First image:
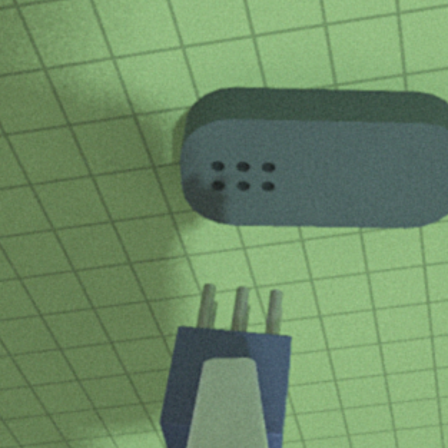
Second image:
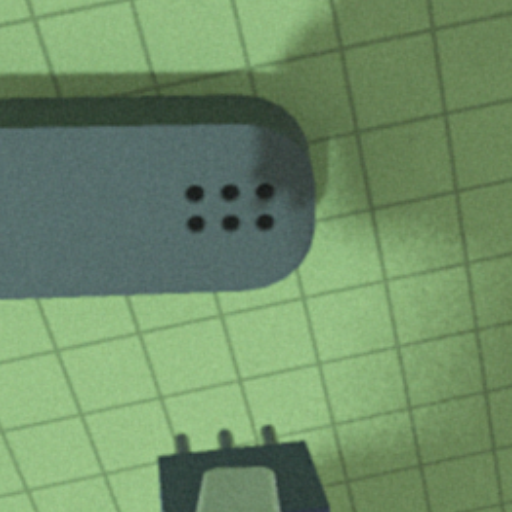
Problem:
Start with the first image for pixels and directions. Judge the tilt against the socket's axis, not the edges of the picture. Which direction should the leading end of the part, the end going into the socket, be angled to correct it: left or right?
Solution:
left
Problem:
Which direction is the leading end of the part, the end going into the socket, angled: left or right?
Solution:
right
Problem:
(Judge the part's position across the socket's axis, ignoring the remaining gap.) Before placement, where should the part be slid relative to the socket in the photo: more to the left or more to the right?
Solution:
It should be slid more to the left.
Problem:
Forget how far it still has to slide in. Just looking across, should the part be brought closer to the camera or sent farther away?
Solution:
farther away
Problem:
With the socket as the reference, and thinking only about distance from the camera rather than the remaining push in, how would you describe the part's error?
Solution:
Closer to the camera than the target
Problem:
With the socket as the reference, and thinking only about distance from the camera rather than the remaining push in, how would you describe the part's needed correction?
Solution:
Further from the camera
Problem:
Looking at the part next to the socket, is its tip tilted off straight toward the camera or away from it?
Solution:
Its tip is tilted off toward the camera.
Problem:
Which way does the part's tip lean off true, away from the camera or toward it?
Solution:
Toward
